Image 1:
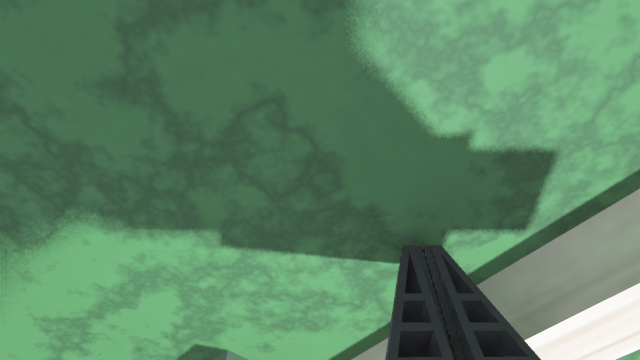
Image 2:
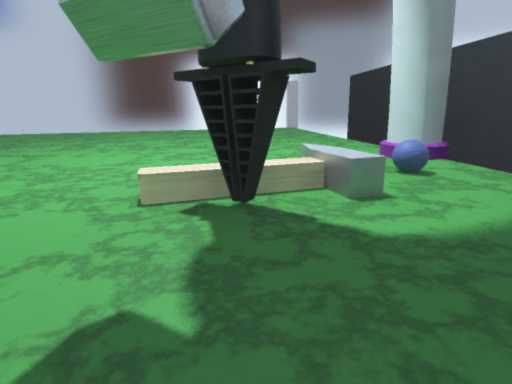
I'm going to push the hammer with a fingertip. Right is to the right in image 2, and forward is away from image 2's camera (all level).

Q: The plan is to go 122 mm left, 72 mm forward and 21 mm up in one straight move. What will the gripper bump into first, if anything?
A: The hammer
